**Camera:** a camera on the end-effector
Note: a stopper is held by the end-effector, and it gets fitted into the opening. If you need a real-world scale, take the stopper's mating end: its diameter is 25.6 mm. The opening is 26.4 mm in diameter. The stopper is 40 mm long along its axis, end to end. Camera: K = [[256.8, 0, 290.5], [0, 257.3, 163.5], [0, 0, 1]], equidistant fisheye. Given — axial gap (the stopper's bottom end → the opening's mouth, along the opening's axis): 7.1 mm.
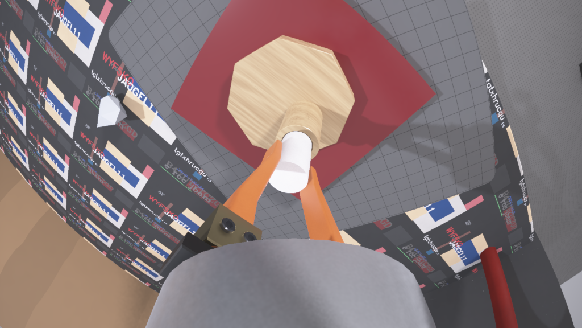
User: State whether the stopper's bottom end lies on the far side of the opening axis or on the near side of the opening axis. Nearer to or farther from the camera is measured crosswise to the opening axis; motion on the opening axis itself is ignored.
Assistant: near side
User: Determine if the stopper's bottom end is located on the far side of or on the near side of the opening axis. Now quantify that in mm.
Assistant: 6 mm to the near side
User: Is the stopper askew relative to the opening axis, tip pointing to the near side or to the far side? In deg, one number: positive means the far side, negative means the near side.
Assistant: -2.4
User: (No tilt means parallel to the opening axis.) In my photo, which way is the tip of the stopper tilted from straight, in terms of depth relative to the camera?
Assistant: Toward the camera
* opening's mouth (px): (296, 145)
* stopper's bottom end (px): (297, 144)
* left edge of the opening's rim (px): (281, 141)
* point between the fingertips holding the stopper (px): (291, 161)
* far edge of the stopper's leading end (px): (294, 155)
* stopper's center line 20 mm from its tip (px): (292, 159)
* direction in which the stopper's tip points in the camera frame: [0.18, -0.61, 0.77]
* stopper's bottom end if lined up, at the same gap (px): (295, 149)
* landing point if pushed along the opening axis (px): (298, 139)
